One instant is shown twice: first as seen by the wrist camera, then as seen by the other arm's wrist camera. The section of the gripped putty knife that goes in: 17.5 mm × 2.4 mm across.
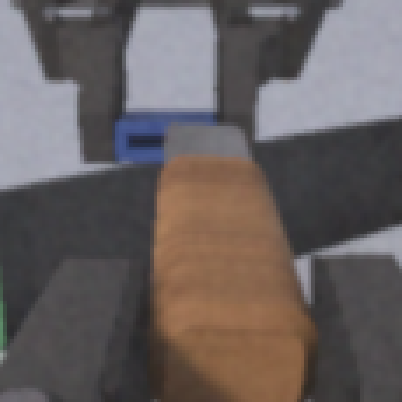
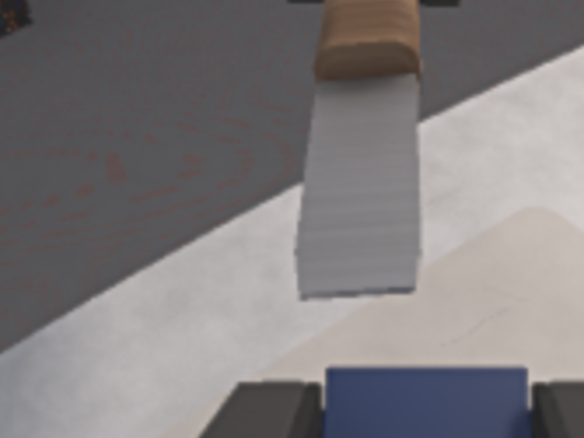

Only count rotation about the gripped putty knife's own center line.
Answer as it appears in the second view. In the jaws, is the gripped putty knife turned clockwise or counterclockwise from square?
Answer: counterclockwise
